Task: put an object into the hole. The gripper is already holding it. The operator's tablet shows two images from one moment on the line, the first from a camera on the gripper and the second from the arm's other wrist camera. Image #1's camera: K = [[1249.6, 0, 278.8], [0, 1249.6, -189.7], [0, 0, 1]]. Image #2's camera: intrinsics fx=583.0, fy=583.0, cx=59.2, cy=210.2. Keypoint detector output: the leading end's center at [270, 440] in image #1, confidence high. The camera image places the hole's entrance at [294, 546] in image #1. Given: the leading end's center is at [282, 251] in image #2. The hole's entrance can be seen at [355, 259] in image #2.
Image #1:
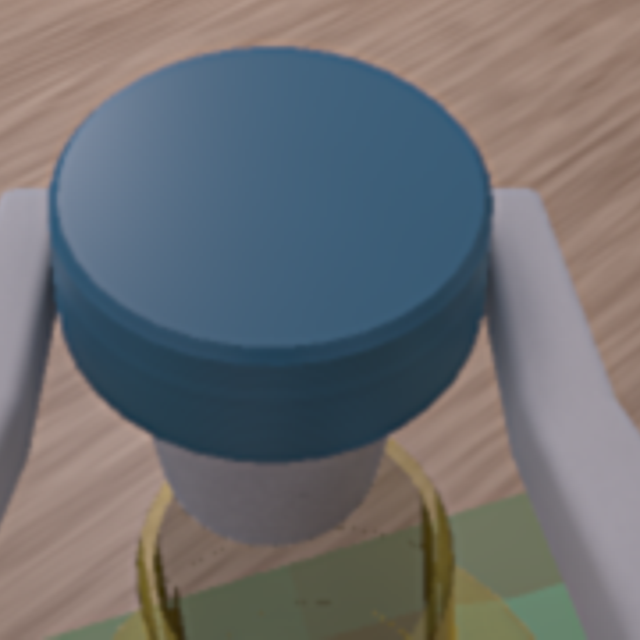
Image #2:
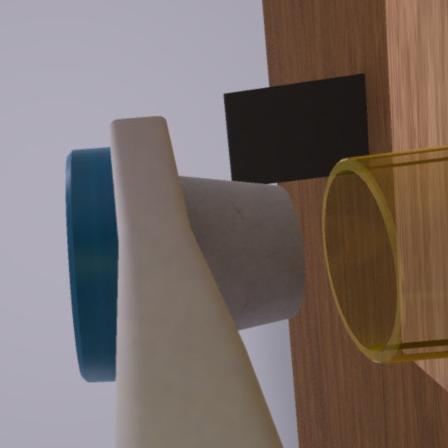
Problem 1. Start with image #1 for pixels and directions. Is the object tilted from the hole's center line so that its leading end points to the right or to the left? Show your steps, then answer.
Leading end at [270, 440]
30 mm back along its center line: [270, 238]
If it were straight, that would be at [248, 239]
The difference has a component of 22.3 px to the right
At about 9.88 px/mm, that's 22.3 / 9.88 = 2.3 mm
Its rear end leans asin(2.3 / 30) = 4° that way, so its leading end points to the left
Final answer: left
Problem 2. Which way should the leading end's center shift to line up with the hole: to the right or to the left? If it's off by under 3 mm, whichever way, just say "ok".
ok
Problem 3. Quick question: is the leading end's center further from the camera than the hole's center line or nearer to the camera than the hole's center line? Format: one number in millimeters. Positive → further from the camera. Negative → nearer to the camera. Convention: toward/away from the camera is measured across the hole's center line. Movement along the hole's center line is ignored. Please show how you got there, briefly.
Image #1: leading end at [270, 440], hole at [294, 546]
Image #2: leading end at [282, 251], hole at [355, 259]
Let g be the gap along the axis, d the offset away from image #1's camera, and s the offset to the right in image #1
s ≈ -1.4 mm
In image #1 it looks 10.4 mm out along the axis: 0.56 g + 0.83 d + 0.01 s = 10.4
In image #2 it looks 11.9 mm out along the axis: 0.95 g + 0.21 d - 0.24 s = 11.9
Solving: g = 11.0 mm, d = 5.1 mm
Final answer: 5.1
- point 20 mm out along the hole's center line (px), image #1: [281, 423]
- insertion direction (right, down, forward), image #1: [0.07, 0.90, 0.43]
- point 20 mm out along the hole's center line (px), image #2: [239, 271]
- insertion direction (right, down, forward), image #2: [0.98, -0.12, -0.13]
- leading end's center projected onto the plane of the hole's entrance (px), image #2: [344, 244]
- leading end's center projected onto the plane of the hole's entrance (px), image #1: [277, 505]
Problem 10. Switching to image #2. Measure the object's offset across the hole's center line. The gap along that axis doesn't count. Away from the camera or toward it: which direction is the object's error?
Away from the camera.
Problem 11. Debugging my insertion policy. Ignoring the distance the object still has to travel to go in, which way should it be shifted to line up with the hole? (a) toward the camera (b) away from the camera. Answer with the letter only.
a
